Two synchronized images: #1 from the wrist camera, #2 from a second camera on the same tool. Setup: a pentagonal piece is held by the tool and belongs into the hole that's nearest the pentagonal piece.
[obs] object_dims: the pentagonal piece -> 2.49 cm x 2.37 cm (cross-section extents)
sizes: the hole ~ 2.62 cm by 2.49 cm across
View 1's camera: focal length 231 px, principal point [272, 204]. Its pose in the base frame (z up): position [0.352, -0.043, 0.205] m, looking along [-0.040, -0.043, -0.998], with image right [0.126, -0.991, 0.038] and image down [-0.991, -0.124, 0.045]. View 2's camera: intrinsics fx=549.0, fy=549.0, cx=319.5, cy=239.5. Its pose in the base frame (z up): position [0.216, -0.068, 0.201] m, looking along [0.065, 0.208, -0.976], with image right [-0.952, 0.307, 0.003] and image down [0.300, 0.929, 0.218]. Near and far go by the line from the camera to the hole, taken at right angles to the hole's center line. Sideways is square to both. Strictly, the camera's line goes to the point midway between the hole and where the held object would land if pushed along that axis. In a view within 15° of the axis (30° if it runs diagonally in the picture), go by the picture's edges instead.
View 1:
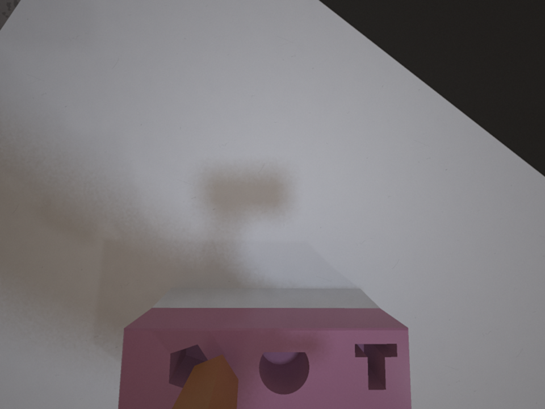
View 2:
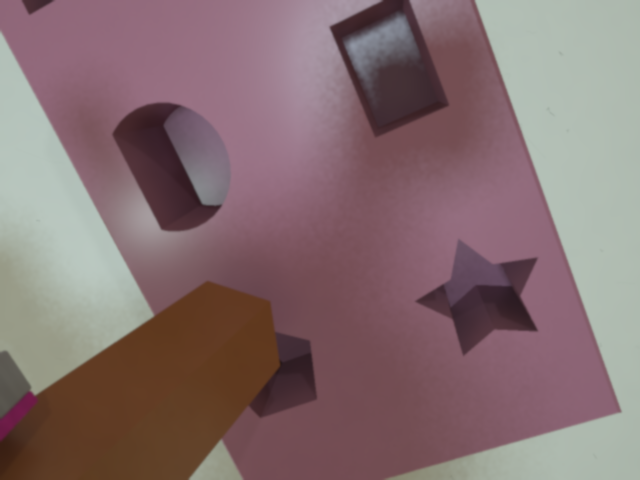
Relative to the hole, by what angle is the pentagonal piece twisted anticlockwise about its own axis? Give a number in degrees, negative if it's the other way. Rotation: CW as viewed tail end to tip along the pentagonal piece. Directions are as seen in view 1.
+1
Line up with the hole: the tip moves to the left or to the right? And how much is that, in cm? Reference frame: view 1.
1.5 cm left
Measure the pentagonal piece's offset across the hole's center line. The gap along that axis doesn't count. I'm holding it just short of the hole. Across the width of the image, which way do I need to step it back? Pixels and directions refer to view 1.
To the left.
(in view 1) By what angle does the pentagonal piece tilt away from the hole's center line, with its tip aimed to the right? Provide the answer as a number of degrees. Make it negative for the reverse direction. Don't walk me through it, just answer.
0
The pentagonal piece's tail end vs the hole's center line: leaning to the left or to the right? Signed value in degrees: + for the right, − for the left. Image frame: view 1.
0
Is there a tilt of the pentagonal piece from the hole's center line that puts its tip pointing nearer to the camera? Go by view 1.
no
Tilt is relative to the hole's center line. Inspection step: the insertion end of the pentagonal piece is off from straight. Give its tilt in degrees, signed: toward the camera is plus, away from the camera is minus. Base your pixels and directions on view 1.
-11°
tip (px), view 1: [213, 381]
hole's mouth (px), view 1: [189, 368]
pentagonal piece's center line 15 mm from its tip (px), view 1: [209, 395]
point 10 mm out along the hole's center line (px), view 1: [183, 379]
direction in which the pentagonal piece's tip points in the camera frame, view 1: [-0.11, 0.27, 0.96]
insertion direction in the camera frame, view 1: [-0.04, 0.10, 0.99]
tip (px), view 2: [232, 332]
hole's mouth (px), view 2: [269, 371]
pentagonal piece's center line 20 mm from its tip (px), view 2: [184, 376]
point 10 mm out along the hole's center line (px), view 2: [260, 393]
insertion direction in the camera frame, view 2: [0.13, -0.27, 0.95]
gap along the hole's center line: 1.0 cm
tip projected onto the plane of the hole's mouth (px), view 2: [244, 314]
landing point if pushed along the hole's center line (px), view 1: [217, 369]
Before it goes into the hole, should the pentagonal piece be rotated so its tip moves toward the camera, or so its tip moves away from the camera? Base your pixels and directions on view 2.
It should be rotated so its tip moves away from the camera.
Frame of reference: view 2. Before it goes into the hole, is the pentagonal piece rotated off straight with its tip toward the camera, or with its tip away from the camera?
It's rotated with its tip toward the camera.
